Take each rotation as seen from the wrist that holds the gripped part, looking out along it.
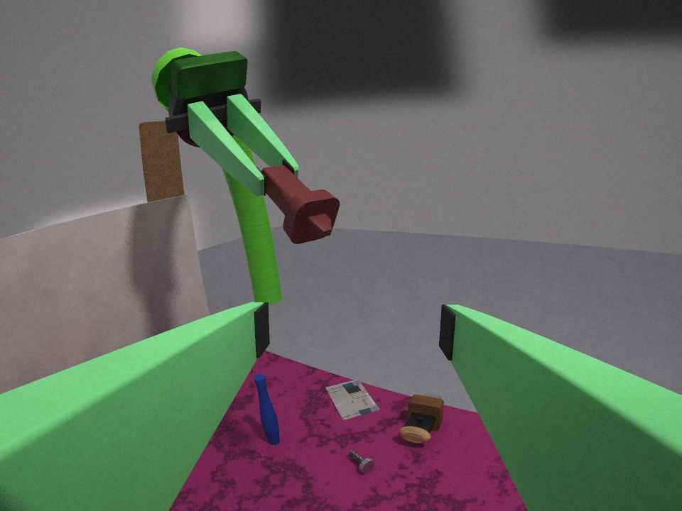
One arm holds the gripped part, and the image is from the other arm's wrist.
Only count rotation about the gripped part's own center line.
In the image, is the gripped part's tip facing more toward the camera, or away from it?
toward
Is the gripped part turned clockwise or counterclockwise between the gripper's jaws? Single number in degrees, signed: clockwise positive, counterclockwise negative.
-9
